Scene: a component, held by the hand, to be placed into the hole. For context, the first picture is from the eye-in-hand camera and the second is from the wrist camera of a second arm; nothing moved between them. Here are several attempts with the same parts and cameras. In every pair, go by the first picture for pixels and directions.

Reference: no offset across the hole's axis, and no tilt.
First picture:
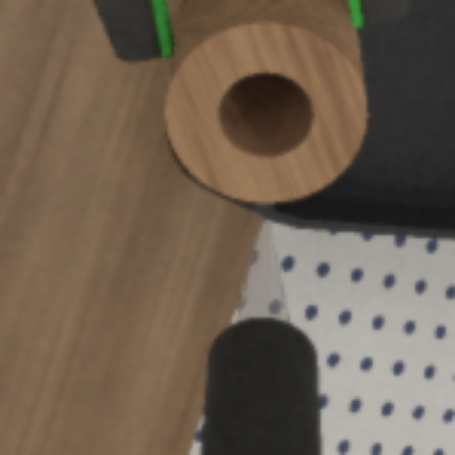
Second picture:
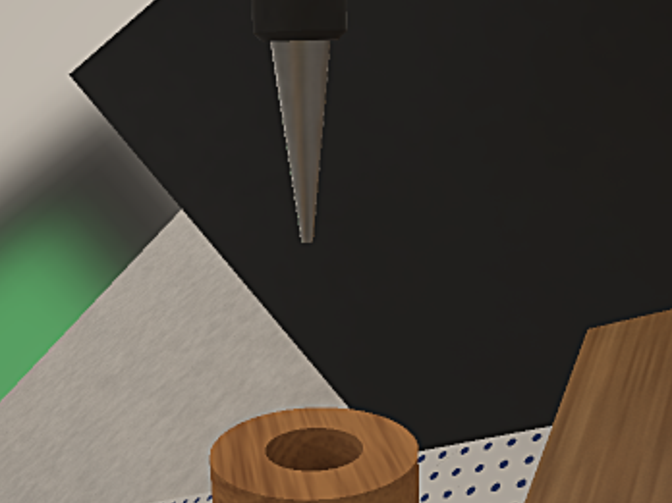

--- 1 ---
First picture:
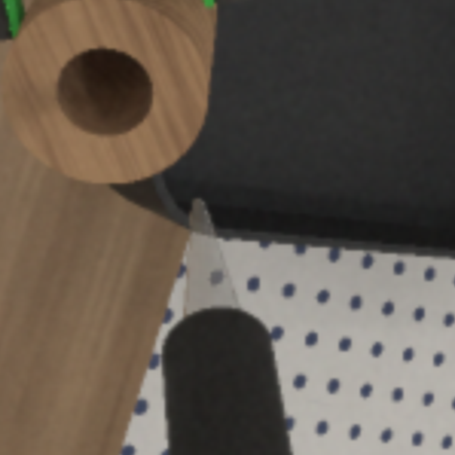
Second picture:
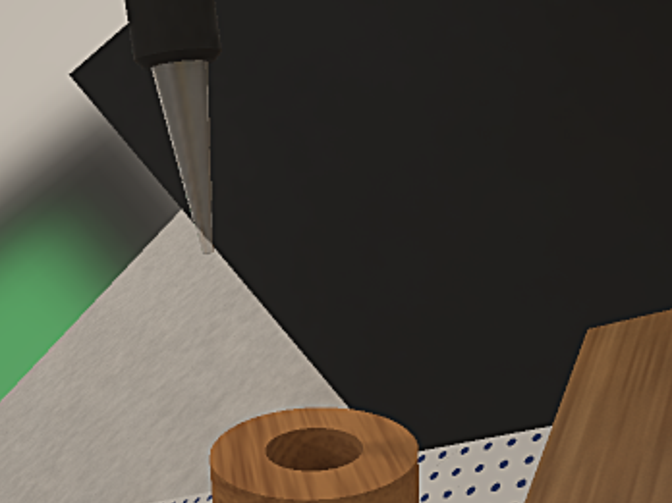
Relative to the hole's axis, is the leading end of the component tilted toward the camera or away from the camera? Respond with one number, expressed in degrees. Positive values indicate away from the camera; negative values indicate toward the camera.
-4

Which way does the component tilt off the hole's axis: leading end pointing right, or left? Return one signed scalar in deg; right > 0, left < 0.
-8

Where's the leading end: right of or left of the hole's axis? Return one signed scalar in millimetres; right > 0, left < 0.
12.9

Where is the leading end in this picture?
(198, 203)

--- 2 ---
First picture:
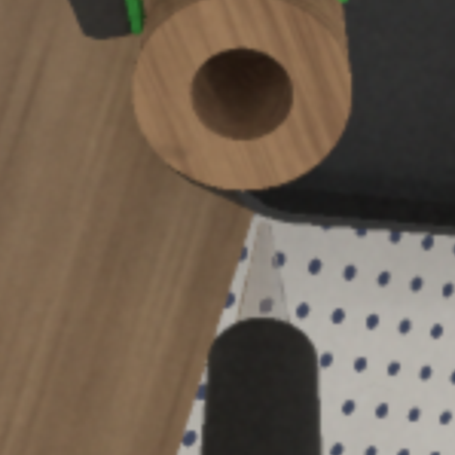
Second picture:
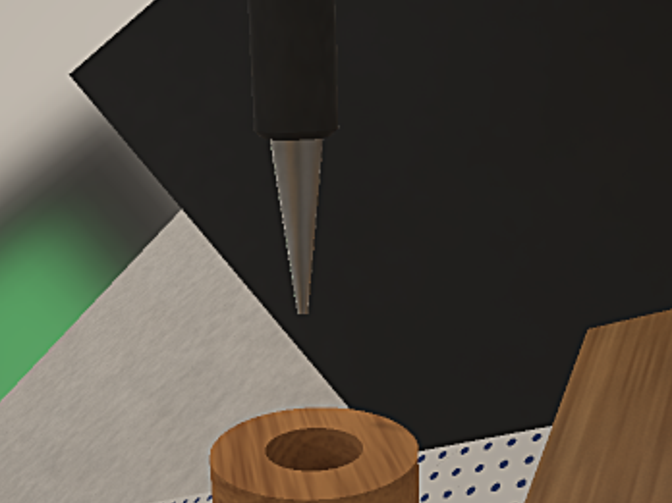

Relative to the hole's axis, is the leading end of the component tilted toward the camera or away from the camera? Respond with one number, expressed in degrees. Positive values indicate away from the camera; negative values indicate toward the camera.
0

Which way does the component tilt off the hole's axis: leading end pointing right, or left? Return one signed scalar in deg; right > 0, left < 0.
0

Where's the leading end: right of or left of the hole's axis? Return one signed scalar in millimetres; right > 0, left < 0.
3.0

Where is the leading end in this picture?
(264, 226)

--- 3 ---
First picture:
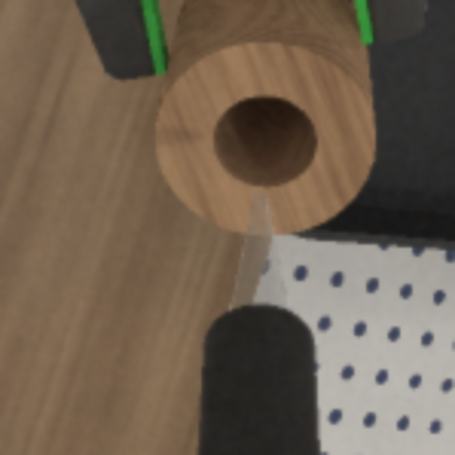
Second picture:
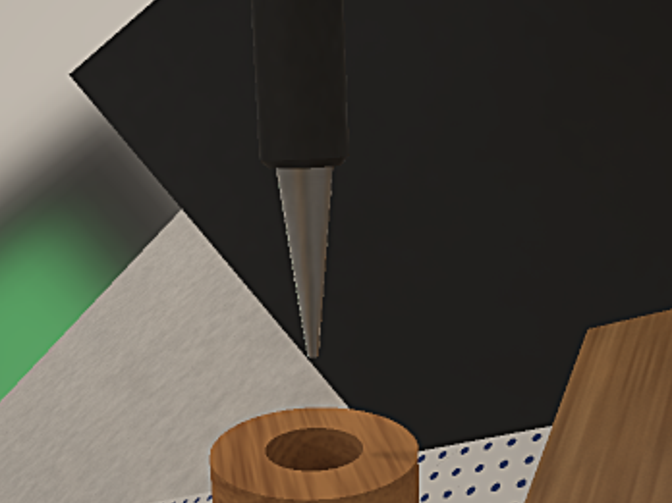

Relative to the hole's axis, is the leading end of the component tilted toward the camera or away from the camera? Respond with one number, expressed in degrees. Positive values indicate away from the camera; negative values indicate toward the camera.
-4

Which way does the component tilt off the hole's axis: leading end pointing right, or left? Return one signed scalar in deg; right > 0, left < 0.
-2

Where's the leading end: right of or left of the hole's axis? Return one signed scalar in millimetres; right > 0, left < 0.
-0.2

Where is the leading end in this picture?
(260, 196)
